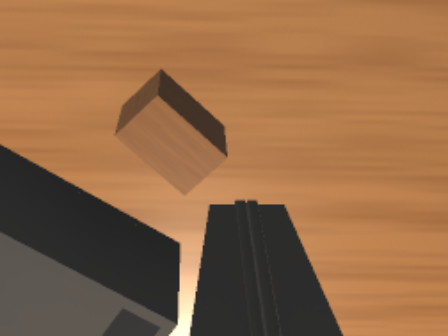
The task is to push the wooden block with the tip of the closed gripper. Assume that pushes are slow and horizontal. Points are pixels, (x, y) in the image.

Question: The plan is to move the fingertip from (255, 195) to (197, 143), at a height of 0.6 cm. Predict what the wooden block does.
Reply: It slides along with almost no turn.
